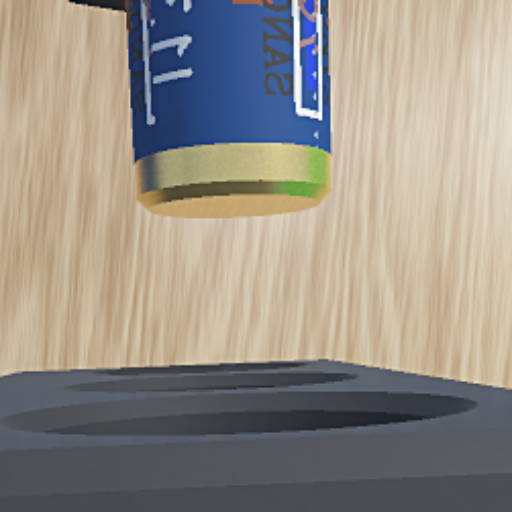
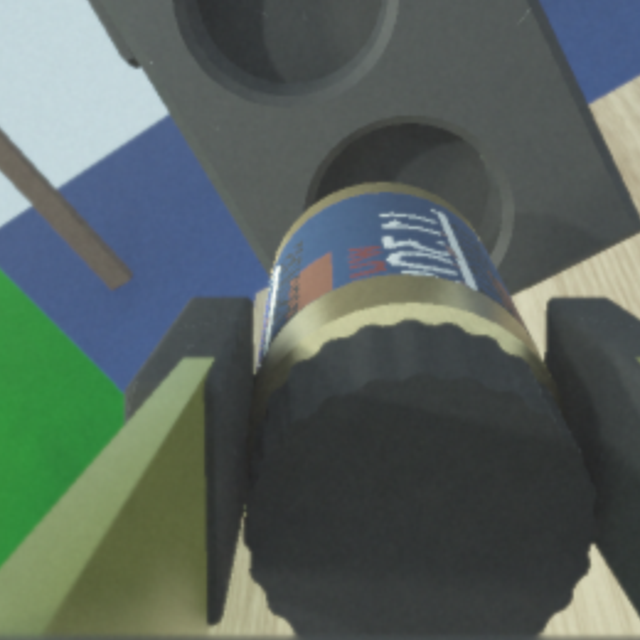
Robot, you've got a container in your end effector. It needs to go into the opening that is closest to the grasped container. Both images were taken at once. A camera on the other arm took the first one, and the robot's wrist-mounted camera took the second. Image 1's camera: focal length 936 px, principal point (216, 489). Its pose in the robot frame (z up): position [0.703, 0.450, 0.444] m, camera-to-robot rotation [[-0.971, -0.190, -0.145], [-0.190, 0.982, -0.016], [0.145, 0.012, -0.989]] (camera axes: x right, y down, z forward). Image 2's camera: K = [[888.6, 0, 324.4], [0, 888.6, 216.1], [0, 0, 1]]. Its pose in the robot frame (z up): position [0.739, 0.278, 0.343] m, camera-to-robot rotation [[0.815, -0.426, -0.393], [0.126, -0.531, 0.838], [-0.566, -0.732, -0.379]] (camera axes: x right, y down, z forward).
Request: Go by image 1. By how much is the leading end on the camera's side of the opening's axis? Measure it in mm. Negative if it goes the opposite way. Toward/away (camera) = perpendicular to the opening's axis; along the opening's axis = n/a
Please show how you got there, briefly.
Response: Image 1: leading end at (234, 207), opening at (200, 368)
Image 2: leading end at (380, 283), opening at (408, 219)
Let g be the gap along the axis, d the offset away from image 1's camera, and s the offset to the right in image 1
s ≈ 7.4 mm
In image 1 it looks 28.9 mm out along the axis: 1.0 g + 0.04 d = 28.9
In image 2 it looks 8.8 mm out along the axis: 0.31 g + 0.94 d + 0.14 s = 8.8
Solving: g = 29.0 mm, d = -1.3 mm
So: 1.3
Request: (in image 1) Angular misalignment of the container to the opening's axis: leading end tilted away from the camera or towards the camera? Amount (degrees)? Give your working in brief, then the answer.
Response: If it were straight, the container would be seen about 97° from end-on
It's seen about 97° from end-on
Its tail end leans 97 - 97 = 0°
So: 0 deg
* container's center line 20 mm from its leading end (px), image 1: (229, 91)
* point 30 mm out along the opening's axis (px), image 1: (193, 204)
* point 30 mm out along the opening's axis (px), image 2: (425, 274)
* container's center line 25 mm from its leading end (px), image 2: (390, 350)
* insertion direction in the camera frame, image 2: [0.00, -0.30, 0.96]
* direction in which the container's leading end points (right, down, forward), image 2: [0.00, -0.30, 0.96]
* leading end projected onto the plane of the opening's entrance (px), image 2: (371, 229)
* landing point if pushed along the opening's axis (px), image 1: (239, 367)
